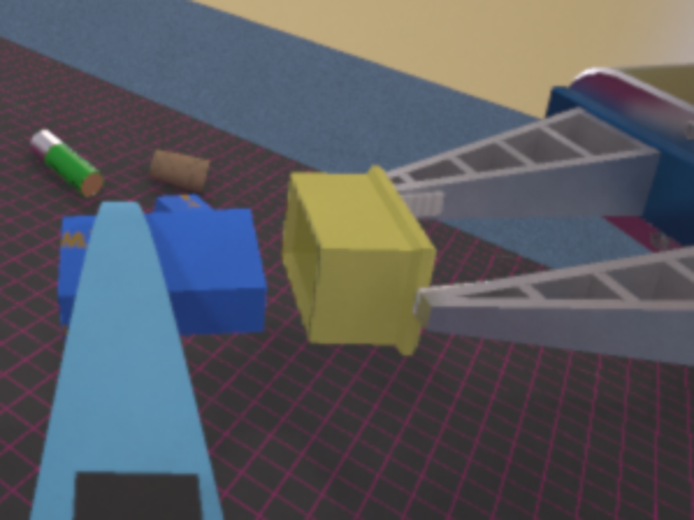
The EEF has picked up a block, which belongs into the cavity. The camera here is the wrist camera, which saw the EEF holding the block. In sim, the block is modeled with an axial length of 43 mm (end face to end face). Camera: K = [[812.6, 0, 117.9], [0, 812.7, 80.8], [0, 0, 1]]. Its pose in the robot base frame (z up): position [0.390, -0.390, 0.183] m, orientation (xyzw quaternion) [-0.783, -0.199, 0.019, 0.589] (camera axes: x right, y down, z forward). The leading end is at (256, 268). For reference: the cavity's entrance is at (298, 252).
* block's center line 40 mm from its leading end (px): (74, 276)
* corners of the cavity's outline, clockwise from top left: (291, 192), (316, 253), (307, 318), (284, 252)
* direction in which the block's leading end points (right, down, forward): [1.00, -0.05, -0.02]
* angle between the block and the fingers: 90°
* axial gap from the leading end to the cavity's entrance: 11.8 mm
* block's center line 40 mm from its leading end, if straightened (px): (74, 264)
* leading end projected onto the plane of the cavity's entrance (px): (310, 269)
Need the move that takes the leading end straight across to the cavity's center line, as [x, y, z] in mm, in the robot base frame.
[-3.4, 10.4, -2.2]
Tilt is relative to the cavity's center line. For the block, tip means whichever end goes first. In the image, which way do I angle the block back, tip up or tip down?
Tip down
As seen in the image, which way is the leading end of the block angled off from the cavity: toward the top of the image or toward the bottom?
top
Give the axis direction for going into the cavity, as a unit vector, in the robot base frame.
[0.92, 0.34, 0.18]
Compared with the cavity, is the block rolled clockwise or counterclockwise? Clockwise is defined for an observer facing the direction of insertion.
clockwise
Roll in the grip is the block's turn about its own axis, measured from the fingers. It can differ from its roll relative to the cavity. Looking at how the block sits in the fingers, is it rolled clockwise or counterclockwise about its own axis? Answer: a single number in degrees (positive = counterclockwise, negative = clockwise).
-11
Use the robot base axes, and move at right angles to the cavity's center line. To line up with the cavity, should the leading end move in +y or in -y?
+y
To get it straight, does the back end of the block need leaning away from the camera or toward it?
Toward the camera
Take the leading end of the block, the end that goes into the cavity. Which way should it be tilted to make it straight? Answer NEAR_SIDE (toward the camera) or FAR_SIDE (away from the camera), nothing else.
FAR_SIDE
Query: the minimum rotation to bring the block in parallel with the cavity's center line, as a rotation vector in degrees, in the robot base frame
[-2, 4, 0]
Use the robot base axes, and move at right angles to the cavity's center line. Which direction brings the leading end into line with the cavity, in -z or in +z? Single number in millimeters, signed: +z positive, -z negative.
-2.2
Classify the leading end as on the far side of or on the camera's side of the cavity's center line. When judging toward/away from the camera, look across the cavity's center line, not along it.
camera's side
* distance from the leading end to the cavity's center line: 11.2 mm
